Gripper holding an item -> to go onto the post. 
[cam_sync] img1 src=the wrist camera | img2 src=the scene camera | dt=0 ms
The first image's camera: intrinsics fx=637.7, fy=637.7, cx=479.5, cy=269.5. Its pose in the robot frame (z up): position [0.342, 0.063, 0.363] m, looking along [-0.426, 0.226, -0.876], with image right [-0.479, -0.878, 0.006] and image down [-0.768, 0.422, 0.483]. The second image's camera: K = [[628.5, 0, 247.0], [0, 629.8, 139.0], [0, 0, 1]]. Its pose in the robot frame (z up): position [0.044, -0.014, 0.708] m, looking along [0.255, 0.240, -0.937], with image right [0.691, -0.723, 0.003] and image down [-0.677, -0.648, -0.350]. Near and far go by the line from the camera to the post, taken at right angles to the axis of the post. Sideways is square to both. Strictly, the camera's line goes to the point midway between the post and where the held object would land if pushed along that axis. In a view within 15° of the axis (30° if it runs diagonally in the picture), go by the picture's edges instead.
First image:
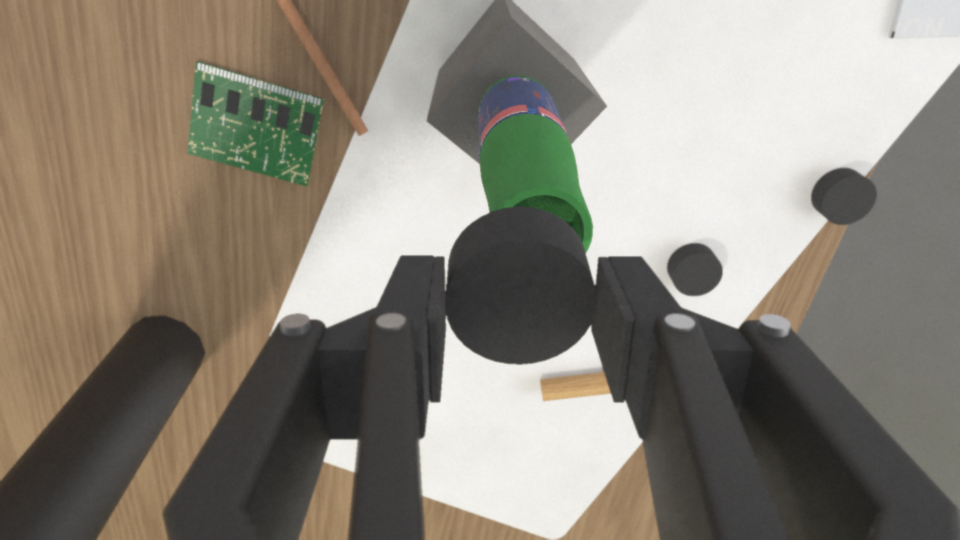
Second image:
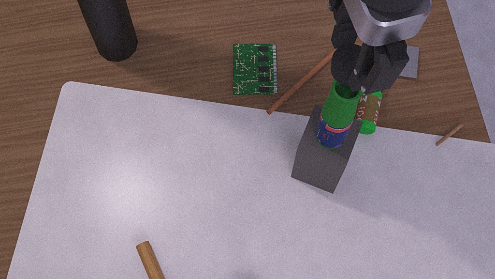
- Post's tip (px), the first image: [541, 234]
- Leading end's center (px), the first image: [517, 268]
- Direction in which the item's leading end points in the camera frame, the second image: [0.05, 0.34, 0.94]
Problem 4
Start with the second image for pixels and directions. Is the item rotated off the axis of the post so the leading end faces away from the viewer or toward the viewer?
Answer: Away
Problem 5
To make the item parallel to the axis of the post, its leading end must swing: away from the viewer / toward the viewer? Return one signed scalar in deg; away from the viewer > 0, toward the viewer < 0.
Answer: -2
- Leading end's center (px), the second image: [349, 68]
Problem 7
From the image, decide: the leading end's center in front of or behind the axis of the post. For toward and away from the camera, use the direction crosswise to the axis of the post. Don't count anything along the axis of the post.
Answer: Behind
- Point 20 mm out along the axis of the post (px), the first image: [549, 272]
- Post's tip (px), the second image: [347, 87]
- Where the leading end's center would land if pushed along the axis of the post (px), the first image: [512, 229]
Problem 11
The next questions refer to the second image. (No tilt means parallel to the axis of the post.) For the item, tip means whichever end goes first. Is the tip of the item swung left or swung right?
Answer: It's swung right.
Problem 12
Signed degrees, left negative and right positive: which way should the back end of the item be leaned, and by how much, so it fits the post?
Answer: +3°
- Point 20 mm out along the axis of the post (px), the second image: [350, 77]
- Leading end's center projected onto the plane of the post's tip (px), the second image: [345, 79]
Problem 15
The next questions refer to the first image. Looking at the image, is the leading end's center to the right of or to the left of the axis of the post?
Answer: Left
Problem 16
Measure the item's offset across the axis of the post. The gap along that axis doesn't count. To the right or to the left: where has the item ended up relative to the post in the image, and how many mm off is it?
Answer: To the left, 7 mm
